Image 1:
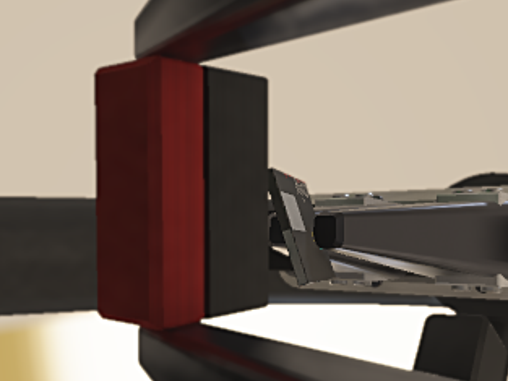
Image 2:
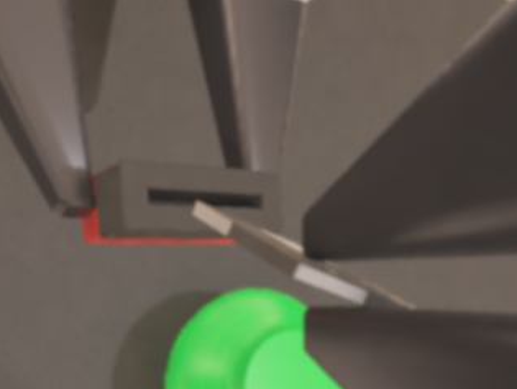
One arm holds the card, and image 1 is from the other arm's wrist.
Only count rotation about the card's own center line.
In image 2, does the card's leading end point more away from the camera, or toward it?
Away

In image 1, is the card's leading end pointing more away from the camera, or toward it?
Toward

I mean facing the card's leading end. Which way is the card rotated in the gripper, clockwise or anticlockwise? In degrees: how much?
Anticlockwise, 18 degrees
